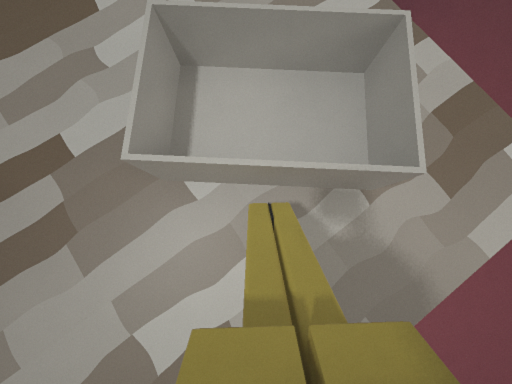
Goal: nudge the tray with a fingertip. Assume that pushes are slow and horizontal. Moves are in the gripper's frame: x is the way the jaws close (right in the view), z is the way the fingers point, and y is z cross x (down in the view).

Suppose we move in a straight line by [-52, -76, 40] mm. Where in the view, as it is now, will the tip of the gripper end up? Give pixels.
[197, 105]

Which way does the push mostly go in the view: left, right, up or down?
up

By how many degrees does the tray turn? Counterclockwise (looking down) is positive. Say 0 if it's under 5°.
-28
